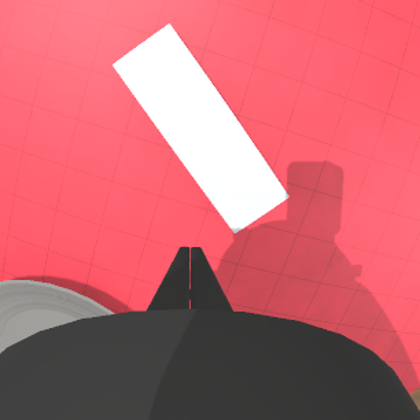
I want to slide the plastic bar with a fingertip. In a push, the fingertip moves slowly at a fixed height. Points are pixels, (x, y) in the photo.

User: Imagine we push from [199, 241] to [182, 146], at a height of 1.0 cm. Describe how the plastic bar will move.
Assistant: It slides along with almost no turn.
